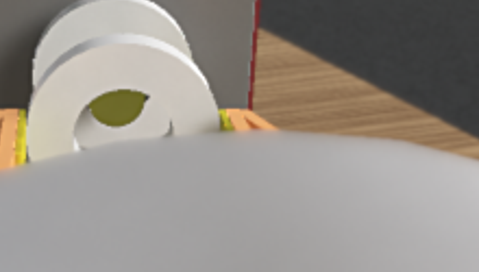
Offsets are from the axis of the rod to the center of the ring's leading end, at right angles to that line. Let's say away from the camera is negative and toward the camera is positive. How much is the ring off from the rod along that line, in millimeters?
+1.4 mm
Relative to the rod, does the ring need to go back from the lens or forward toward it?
Back from the lens, 1.4 mm.
